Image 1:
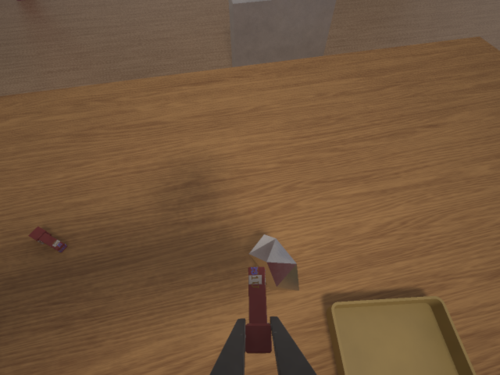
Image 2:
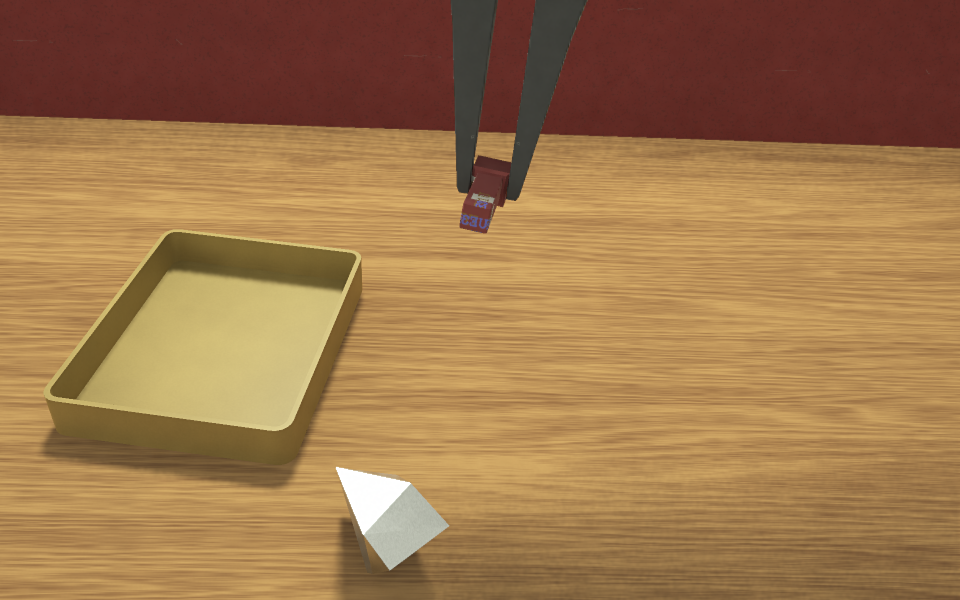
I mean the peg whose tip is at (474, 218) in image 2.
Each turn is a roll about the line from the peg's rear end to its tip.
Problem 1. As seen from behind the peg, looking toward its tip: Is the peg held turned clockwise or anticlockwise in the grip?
Anticlockwise
